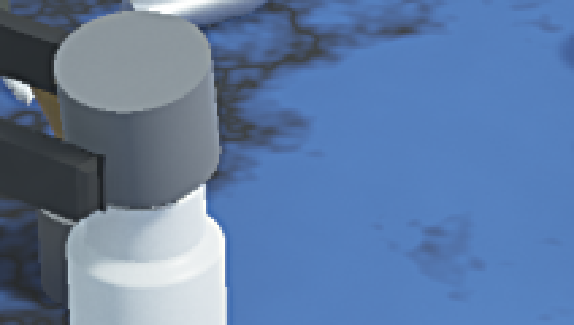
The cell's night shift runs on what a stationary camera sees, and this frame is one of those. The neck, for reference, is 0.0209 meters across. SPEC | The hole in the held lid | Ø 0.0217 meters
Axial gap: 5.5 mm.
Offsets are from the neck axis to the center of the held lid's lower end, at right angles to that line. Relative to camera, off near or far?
Near

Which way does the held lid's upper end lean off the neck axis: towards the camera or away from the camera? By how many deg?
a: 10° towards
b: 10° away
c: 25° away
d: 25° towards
a

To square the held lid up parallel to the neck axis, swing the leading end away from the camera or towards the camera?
towards

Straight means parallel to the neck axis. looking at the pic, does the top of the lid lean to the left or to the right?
left

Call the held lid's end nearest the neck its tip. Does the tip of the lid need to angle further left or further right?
Further left
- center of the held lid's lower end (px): (144, 156)
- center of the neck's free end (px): (143, 176)
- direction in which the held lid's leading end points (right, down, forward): [0.11, 0.75, 0.66]
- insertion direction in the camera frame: [0.04, 0.86, 0.51]
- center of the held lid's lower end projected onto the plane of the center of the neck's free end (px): (145, 184)
